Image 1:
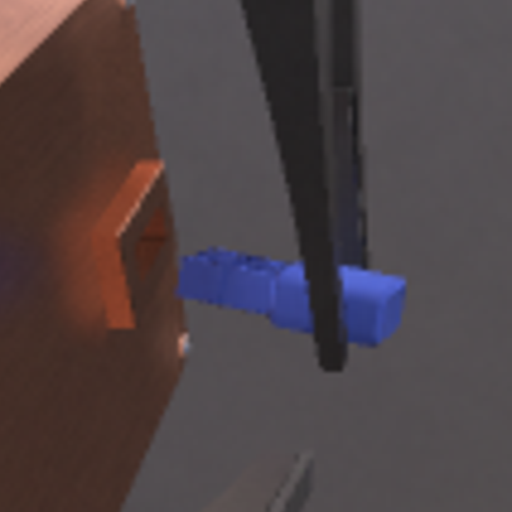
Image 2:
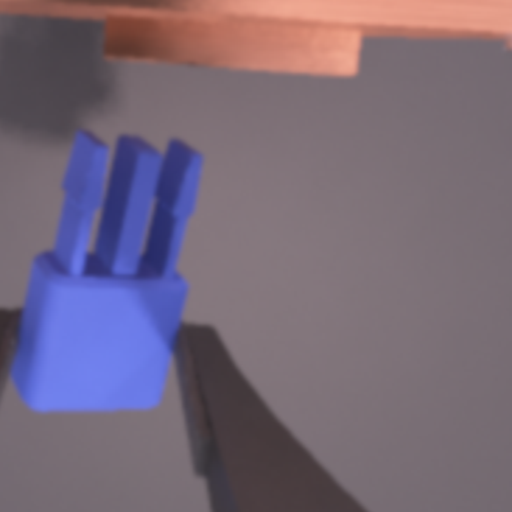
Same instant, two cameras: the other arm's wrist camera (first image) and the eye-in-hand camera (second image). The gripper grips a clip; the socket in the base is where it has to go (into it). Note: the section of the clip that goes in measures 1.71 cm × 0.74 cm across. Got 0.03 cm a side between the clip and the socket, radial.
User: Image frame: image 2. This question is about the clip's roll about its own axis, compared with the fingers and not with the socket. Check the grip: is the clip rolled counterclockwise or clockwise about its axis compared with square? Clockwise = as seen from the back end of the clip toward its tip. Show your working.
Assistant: Across its tip, its midline runs from (87, 137) to (191, 147)
Square in the fingers, that would run from (83, 130) to (197, 154)
So it's rolled about 23° clockwise
=> Clockwise
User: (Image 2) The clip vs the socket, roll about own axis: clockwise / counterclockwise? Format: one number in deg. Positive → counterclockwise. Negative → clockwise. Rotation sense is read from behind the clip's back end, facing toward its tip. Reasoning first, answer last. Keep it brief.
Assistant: Across its tip, its midline runs from (87, 137) to (191, 147)
Matched to the socket, that would run from (83, 130) to (197, 154)
So it's rolled about 24° clockwise
=> -24
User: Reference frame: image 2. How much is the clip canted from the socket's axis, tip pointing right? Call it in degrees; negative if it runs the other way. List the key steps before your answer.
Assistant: Tip at (140, 142)
30 mm back along its center line: (95, 343)
If it were straight, that would be at (123, 358)
The difference has a component of 30.2 px left
At about 7.16 px/mm, that's 30.2 / 7.16 = 4.2 mm
Its back end leans asin(4.2 / 30) = 8° that way, so its tip points right
=> 8
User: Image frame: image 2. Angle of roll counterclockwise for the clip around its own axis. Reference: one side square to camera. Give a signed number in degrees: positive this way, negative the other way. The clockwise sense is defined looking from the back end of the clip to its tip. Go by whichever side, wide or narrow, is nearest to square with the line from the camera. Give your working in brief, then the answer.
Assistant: Across its tip, its midline runs from (87, 137) to (191, 147)
Square to the camera, that would run from (83, 129) to (198, 155)
So it's rolled about 27° clockwise
=> -27
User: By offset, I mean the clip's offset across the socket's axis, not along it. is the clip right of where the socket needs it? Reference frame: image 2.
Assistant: no
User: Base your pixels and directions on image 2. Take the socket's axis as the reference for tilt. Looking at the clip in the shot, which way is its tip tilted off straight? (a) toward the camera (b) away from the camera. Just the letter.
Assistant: a
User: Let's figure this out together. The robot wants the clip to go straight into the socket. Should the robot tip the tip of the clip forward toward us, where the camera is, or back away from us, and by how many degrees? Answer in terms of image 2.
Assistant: Back away from us, 7 degrees.
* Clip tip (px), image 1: (194, 270)
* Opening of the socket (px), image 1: (151, 242)
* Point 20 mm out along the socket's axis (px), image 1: (253, 244)
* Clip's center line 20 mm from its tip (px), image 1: (297, 292)
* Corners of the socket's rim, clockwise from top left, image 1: (160, 202), (166, 238), (141, 284), (134, 247)
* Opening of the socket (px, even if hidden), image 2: (219, 64)
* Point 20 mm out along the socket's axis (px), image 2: (205, 216)
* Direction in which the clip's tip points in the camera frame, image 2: [0.19, -0.93, -0.30]
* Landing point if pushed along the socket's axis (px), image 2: (147, 59)
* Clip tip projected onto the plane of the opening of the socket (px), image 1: (137, 269)
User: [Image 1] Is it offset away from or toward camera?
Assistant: Toward
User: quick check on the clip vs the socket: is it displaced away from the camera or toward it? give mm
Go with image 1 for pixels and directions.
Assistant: toward the camera, 7.8 mm
